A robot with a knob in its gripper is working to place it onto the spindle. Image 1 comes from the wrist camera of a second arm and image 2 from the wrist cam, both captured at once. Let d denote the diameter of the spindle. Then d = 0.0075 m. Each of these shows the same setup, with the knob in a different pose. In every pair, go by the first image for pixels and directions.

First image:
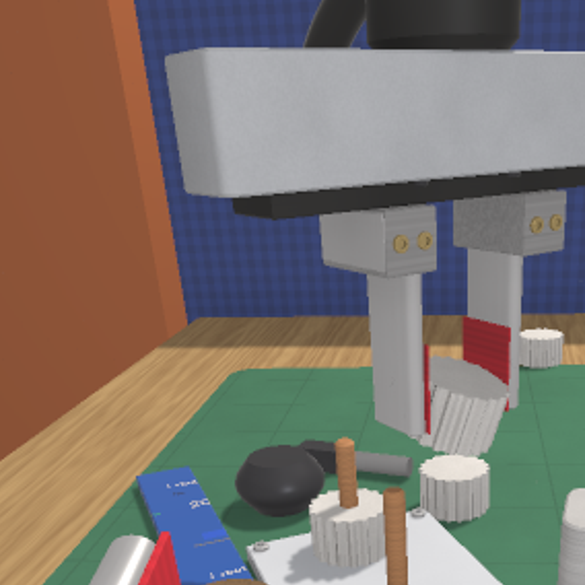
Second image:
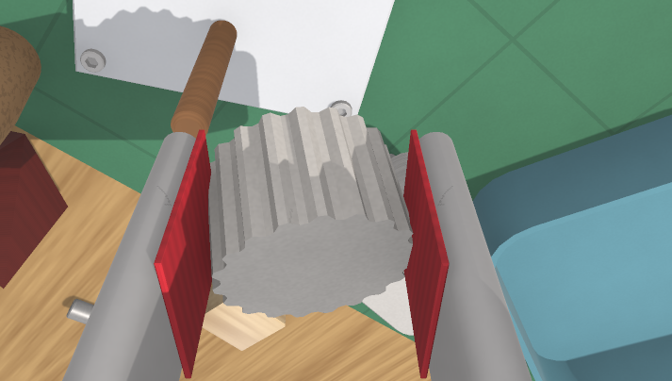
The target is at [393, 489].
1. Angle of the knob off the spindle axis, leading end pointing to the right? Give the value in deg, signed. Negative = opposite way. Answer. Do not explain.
-16.7
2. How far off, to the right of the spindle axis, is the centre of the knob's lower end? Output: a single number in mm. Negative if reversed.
18
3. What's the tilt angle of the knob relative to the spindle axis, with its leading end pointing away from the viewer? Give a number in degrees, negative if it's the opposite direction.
5.5
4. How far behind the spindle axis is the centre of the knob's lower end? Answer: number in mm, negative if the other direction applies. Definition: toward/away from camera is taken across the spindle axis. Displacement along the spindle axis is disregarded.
14

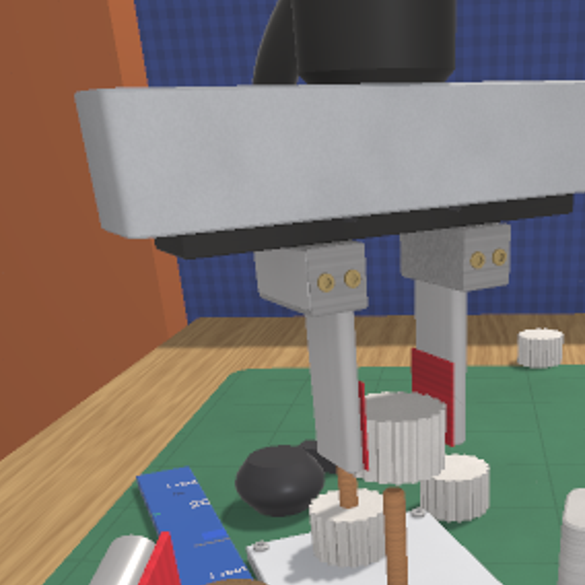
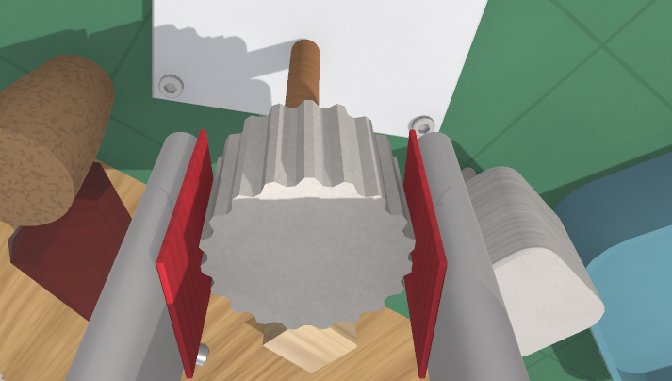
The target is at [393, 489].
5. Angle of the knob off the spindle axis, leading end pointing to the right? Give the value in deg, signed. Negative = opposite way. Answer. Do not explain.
-1.5
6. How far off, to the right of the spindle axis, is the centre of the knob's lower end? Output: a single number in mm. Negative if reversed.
1
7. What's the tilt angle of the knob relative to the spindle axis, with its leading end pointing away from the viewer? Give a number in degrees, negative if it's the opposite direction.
-1.0
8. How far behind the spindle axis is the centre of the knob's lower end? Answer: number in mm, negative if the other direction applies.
2

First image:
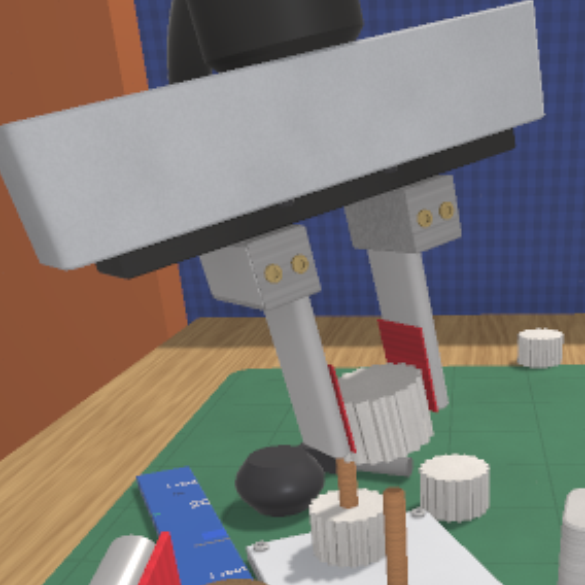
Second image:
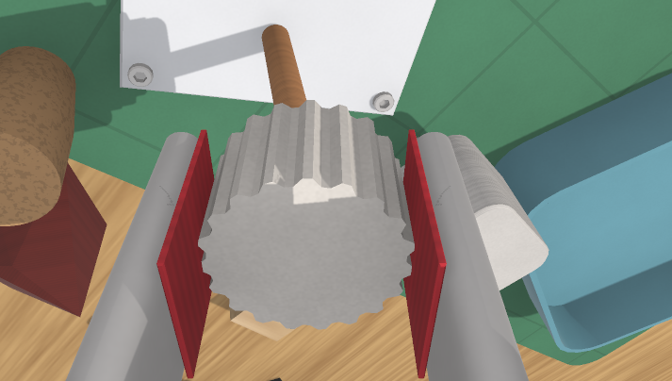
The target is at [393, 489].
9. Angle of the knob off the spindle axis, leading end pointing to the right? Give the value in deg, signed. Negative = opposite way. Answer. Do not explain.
10.0
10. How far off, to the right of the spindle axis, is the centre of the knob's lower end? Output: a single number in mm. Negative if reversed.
-2
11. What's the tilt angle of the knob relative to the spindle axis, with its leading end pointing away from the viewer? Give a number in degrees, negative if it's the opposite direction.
3.1
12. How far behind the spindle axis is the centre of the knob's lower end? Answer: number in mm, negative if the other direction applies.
3

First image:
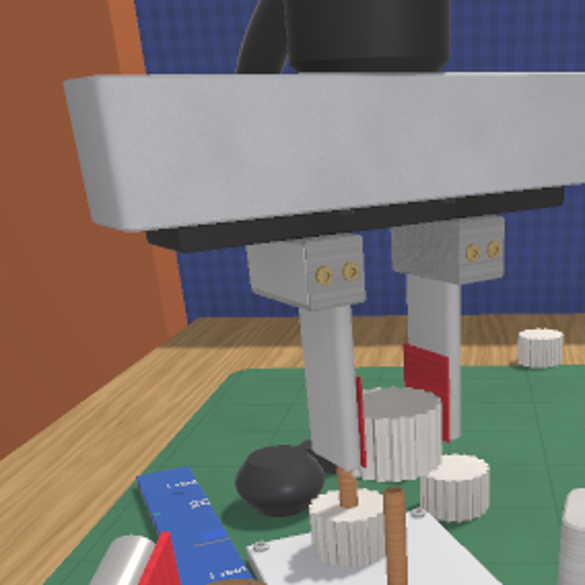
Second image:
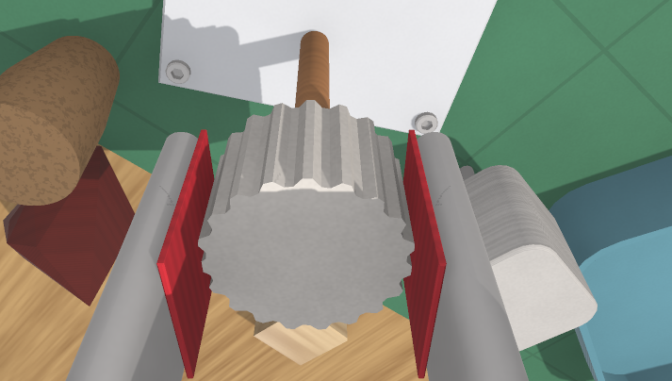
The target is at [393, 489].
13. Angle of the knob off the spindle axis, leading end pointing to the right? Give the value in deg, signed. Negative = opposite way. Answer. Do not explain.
0.0
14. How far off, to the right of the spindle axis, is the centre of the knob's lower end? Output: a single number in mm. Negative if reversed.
0
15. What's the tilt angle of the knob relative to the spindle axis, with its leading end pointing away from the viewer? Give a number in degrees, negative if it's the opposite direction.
0.0
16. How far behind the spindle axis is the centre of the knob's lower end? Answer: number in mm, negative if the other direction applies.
0
